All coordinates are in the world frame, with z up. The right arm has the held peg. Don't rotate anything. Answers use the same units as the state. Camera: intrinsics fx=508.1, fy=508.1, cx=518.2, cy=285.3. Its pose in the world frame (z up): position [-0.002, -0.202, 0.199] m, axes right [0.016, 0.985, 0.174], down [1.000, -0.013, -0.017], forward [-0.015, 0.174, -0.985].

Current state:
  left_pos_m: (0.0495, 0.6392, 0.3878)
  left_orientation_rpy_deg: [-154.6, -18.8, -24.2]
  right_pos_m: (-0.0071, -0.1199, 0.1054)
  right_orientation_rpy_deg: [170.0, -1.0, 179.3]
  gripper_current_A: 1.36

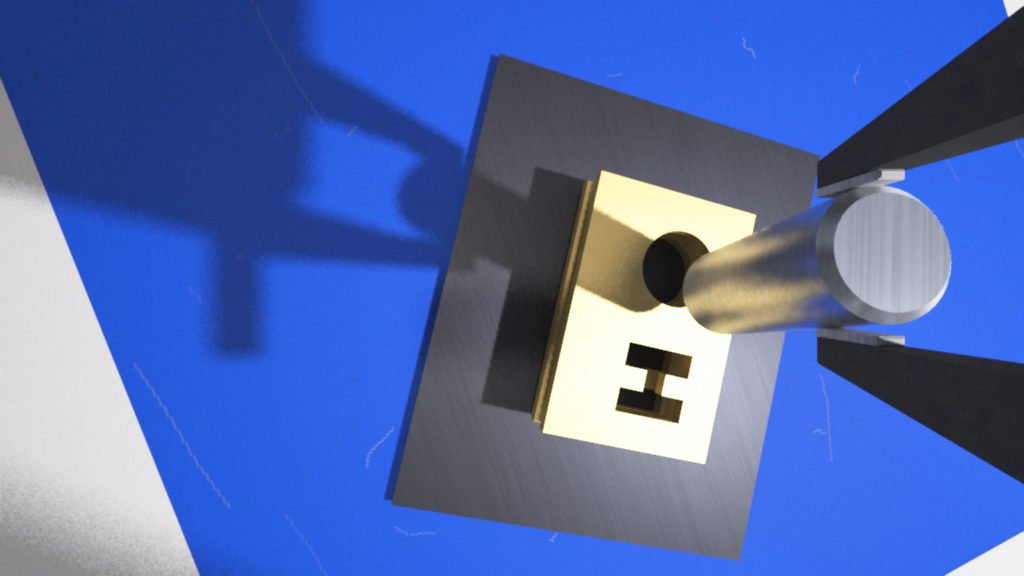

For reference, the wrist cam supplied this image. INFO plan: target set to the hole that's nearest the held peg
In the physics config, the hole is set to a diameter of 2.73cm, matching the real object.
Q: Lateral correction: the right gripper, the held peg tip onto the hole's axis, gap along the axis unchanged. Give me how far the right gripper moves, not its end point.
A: (-0.0085, -0.0020, 0.0000)
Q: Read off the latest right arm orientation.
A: [170.0, -1.0, 179.3]
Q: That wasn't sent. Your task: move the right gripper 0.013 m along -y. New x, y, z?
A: (-0.0071, -0.1329, 0.1054)
